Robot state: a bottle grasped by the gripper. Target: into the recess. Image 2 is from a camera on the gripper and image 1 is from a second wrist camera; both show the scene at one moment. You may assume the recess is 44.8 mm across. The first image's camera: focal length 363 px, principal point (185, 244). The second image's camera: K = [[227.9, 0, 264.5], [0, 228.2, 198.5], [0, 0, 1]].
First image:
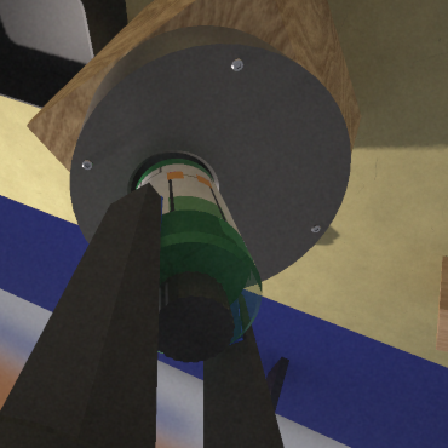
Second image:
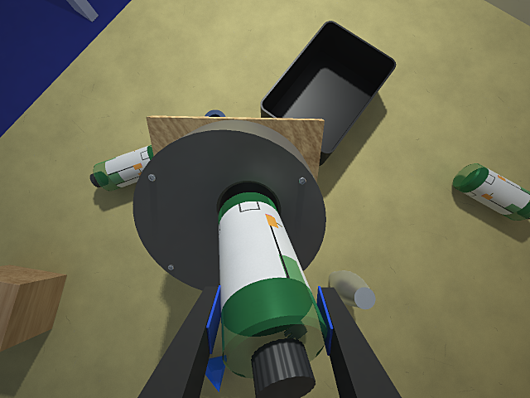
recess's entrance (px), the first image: (173, 194)
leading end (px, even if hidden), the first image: (176, 199)
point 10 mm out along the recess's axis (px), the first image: (175, 204)
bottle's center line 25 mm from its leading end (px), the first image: (178, 216)
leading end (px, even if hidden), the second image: (247, 216)
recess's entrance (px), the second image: (248, 210)
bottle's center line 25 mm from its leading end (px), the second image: (252, 238)
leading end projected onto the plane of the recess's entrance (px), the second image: (248, 212)
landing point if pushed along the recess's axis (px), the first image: (175, 193)
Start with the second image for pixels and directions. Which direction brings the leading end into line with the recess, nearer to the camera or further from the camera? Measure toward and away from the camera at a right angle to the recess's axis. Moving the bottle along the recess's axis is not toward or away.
nearer
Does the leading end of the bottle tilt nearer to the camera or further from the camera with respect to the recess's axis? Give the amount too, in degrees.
nearer, 3°
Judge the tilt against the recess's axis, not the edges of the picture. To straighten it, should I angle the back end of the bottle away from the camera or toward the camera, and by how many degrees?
Toward the camera, 3 degrees
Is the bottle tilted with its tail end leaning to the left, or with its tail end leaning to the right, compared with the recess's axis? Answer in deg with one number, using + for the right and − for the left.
13
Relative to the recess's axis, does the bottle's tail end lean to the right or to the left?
right
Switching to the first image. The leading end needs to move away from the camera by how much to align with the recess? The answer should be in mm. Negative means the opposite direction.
0
